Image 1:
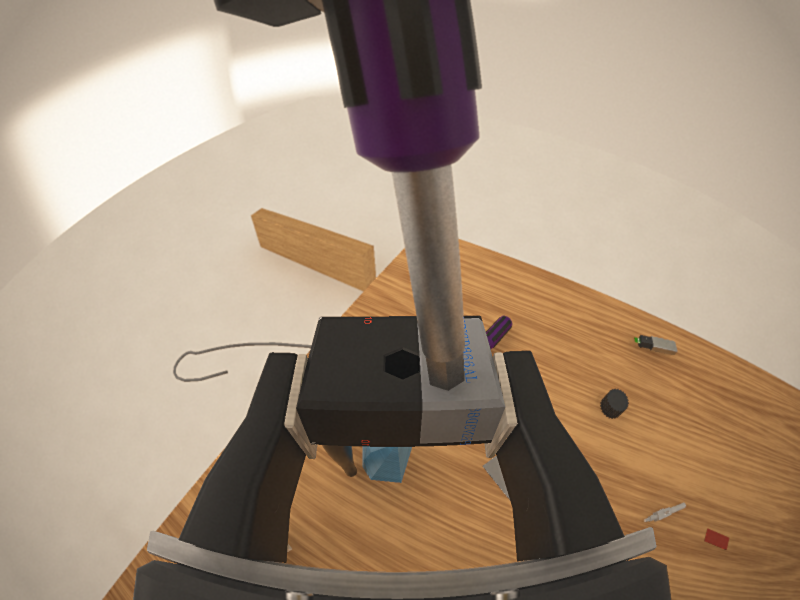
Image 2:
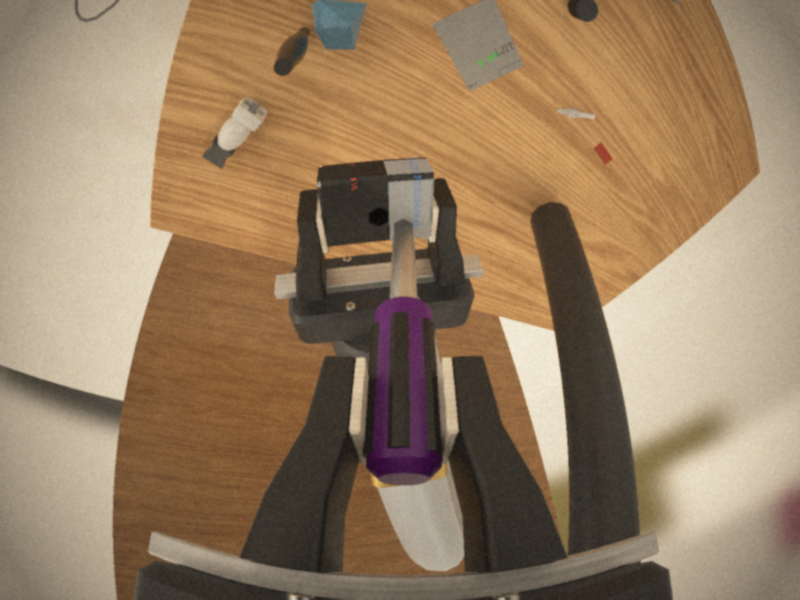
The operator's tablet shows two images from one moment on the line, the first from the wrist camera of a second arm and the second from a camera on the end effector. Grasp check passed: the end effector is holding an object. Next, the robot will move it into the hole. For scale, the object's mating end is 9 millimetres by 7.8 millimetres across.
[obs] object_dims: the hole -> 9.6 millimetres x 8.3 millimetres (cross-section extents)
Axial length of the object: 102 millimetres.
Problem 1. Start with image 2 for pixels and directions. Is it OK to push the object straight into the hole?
No. Tilt the object's tail end 9° right, pivoting on its tip. Shift the object 8.8 mm left and 6.9 mm toward the camera. Then guide it straight in.

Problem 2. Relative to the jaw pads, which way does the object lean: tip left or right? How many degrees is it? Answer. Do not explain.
0°
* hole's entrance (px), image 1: (402, 362)
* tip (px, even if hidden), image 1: (446, 376)
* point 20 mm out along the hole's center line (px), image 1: (402, 294)
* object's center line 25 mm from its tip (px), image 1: (436, 287)
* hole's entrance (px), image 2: (379, 217)
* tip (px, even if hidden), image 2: (403, 226)
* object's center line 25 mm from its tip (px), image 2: (403, 263)
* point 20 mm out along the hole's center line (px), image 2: (384, 245)
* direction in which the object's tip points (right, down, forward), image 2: [0.01, -0.71, 0.70]
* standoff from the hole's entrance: 0.7 mm
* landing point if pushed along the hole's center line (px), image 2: (403, 226)
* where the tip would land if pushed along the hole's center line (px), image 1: (446, 378)

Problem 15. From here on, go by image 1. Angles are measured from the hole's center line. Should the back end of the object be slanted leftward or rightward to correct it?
It should be slanted rightward.

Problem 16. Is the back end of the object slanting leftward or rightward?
It slants leftward.
